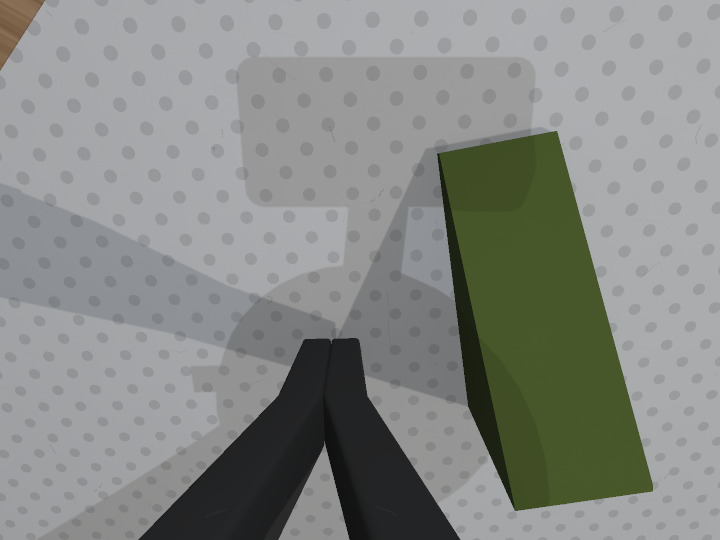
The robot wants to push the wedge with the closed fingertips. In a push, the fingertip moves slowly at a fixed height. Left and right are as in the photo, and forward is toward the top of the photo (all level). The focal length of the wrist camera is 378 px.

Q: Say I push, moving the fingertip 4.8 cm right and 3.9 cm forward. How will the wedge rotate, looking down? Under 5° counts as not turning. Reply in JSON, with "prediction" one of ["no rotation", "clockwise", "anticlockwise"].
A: {"prediction": "clockwise"}

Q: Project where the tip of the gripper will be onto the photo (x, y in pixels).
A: (490, 242)

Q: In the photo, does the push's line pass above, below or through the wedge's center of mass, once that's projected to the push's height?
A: Above it

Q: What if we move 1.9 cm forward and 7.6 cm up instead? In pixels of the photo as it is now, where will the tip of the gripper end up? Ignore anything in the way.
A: (284, 535)
